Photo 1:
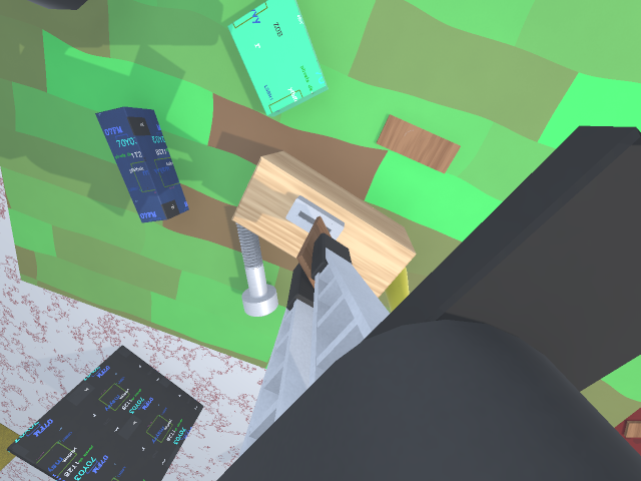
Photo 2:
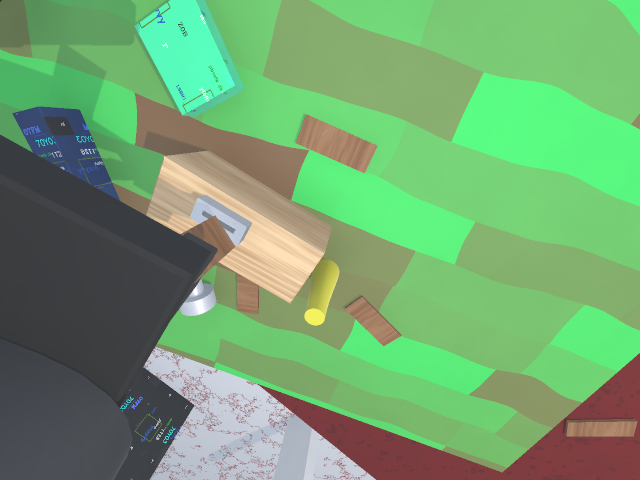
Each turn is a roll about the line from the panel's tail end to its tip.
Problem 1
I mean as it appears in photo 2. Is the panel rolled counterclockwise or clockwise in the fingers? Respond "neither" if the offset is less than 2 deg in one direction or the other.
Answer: clockwise
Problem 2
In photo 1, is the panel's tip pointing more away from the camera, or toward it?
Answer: away
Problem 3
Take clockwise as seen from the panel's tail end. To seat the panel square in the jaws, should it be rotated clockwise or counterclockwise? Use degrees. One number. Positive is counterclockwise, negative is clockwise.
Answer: 28
